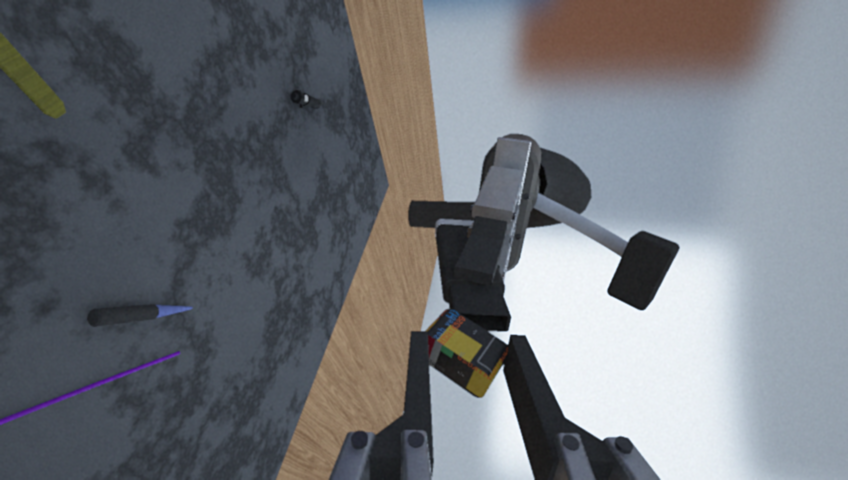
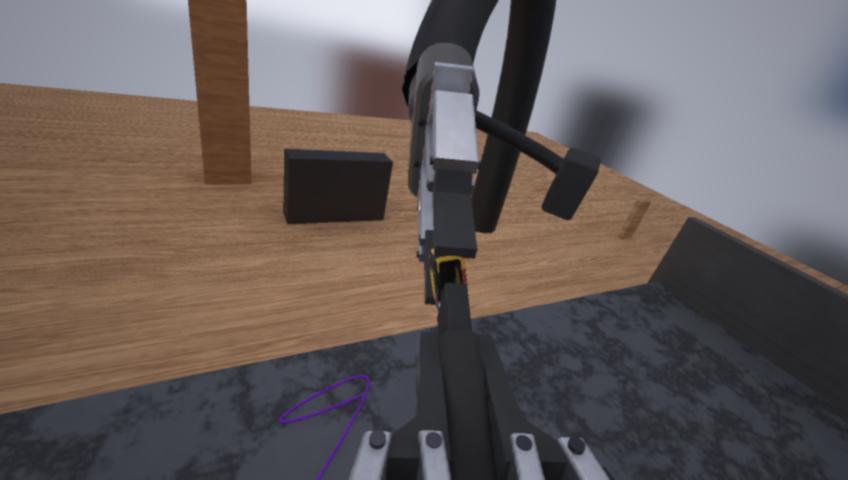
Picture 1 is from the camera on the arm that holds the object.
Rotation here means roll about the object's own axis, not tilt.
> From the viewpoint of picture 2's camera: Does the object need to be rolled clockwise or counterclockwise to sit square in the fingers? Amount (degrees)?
10° clockwise
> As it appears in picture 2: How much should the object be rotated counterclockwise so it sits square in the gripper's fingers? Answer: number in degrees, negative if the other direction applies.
-10
